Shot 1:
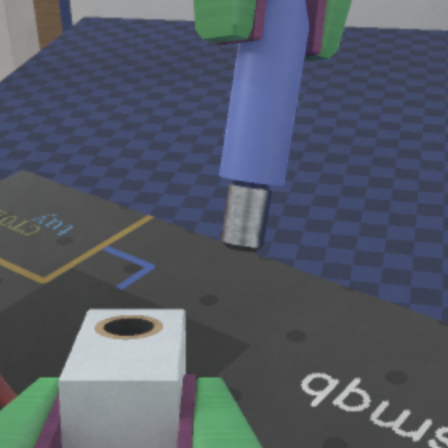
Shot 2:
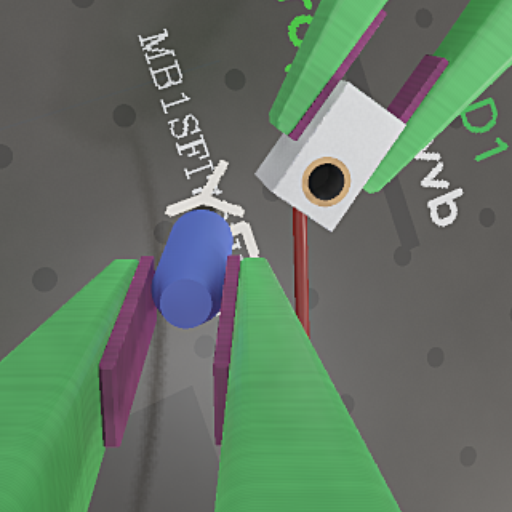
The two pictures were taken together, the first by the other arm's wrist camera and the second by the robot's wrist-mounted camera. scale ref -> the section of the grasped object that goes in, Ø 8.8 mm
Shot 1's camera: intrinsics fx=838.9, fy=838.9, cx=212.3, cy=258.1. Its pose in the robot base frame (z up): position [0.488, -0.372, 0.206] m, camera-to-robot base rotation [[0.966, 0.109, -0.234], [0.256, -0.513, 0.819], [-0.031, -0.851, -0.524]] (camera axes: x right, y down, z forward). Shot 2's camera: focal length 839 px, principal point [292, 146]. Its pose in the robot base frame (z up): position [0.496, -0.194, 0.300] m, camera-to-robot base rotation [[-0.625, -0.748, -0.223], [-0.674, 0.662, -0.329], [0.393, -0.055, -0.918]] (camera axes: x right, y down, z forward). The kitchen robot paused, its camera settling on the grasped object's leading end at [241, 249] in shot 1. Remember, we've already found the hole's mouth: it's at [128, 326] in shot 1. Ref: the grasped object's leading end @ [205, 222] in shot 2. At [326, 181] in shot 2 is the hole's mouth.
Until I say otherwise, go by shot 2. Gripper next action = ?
Swing the grasped object's rear end 11° right, pivoting on its tip. Move the grasped object 30.2 mm right and 6.4 mm up in the image. Then guide it straight in.
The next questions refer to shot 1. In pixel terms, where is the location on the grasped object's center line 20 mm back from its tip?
[256, 150]
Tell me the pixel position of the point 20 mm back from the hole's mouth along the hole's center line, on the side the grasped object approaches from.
[125, 217]
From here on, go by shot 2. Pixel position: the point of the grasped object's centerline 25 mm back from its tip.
[197, 255]
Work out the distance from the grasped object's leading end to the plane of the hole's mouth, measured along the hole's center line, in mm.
8.1
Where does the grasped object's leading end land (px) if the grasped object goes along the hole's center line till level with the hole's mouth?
[201, 214]
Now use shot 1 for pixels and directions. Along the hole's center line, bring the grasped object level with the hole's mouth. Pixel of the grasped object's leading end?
[240, 287]
